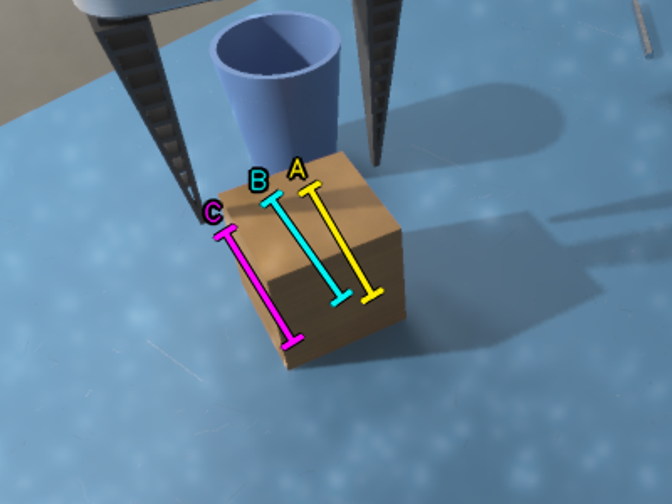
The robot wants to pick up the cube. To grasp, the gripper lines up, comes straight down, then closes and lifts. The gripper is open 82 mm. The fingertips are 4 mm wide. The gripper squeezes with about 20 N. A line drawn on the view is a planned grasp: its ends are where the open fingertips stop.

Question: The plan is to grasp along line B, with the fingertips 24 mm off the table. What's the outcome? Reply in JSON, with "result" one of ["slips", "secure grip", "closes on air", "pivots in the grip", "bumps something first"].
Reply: {"result": "bumps something first"}
